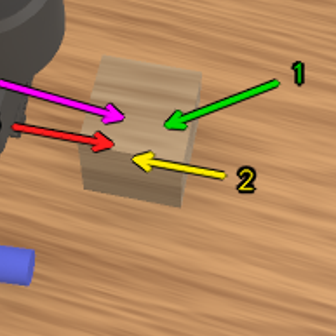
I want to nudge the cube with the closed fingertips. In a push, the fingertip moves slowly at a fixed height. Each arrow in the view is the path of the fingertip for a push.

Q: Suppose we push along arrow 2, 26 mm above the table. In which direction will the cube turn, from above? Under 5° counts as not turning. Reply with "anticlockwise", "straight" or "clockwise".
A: clockwise
